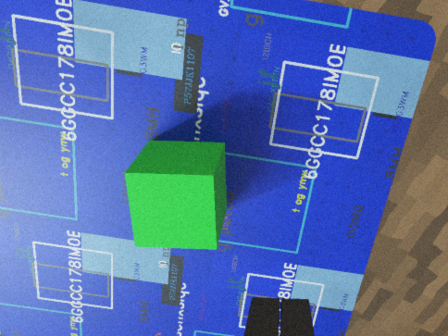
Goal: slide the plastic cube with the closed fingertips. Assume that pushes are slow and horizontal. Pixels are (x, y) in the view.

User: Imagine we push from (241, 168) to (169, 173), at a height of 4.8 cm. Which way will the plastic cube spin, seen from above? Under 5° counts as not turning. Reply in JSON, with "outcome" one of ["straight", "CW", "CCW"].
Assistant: {"outcome": "CCW"}
